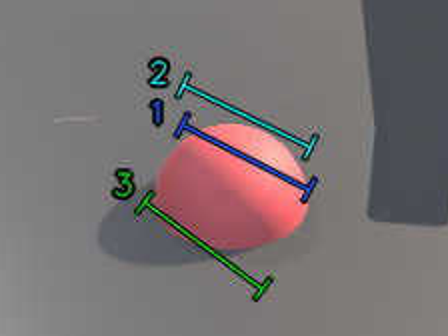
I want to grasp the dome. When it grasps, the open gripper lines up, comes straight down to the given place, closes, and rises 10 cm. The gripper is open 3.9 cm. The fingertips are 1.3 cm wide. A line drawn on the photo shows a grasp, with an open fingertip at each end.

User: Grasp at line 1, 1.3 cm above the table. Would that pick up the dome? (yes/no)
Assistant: no
